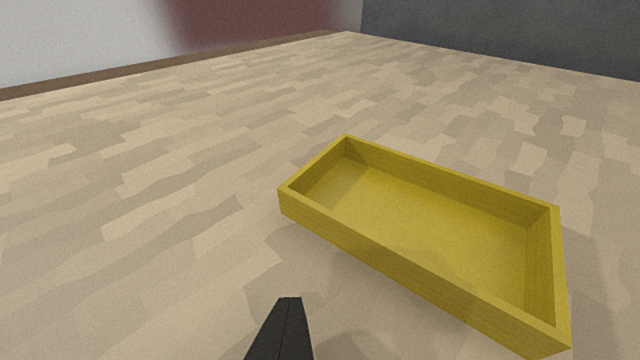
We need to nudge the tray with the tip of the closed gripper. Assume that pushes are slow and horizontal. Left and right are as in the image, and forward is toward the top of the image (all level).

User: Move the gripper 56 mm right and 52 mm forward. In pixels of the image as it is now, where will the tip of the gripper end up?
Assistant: (403, 209)

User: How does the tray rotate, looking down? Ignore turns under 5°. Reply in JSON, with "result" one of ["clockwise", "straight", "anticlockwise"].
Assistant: {"result": "straight"}
